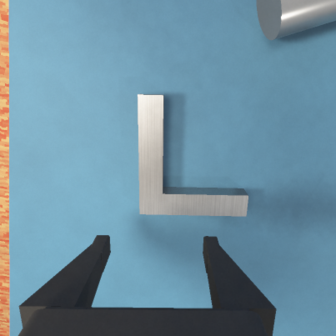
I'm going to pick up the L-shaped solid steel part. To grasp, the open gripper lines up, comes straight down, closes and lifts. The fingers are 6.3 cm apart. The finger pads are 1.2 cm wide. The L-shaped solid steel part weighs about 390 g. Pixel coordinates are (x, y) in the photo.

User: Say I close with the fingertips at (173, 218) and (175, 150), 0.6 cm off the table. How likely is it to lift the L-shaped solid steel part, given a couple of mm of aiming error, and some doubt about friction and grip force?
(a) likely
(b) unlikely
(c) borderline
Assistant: c
